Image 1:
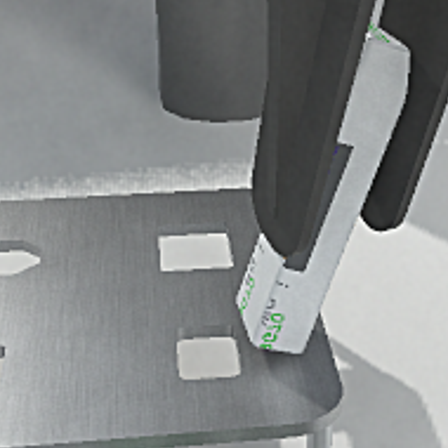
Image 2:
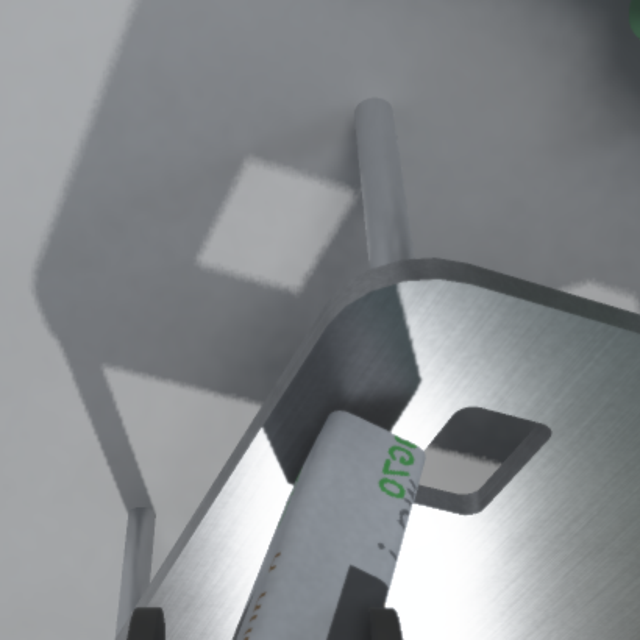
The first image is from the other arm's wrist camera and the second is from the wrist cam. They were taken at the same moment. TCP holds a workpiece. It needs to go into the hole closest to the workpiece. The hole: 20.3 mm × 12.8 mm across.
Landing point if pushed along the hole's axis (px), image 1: (268, 335)
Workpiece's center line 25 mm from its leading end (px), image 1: (307, 227)
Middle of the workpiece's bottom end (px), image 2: (355, 474)

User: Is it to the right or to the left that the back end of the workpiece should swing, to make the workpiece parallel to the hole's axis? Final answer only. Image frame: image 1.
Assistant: Left

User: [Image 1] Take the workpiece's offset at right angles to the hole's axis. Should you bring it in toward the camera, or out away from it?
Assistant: In toward the camera

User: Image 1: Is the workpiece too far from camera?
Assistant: Yes

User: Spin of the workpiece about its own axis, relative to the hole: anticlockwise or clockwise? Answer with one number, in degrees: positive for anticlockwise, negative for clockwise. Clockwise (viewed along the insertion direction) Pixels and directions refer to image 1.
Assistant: 6

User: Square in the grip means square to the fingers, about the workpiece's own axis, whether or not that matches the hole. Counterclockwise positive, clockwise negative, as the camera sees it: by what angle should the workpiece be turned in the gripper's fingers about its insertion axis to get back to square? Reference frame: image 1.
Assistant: 17°

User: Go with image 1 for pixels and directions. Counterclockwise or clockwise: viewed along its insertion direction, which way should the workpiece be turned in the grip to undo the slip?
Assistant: It should be turned counterclockwise in the grip.
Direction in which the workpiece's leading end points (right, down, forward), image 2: [0.31, -0.52, 0.80]
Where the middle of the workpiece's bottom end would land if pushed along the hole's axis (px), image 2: (354, 459)
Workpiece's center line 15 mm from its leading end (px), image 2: (321, 576)
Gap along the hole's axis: 2.1 mm

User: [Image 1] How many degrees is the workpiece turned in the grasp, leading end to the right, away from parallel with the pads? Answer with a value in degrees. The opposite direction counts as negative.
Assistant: -18
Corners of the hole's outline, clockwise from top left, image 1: (175, 327), (233, 323), (242, 375), (179, 380)

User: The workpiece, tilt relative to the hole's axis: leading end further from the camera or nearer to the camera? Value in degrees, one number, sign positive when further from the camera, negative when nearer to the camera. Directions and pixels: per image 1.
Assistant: -2
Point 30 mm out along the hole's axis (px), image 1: (203, 224)
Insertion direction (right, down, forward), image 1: [-0.01, 0.90, 0.44]
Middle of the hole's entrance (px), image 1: (207, 351)
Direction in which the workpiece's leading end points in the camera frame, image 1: [-0.34, 0.87, 0.36]
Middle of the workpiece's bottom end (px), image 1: (268, 327)
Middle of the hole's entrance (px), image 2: (469, 463)

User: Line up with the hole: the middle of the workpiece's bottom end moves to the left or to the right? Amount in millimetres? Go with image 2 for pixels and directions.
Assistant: 13.7 mm right

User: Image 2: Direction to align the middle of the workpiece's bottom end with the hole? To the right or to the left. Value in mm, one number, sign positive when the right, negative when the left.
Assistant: 13.7

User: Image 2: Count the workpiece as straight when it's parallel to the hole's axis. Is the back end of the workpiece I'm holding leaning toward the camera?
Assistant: Yes.

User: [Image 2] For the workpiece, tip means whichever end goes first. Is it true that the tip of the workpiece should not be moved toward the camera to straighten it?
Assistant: No
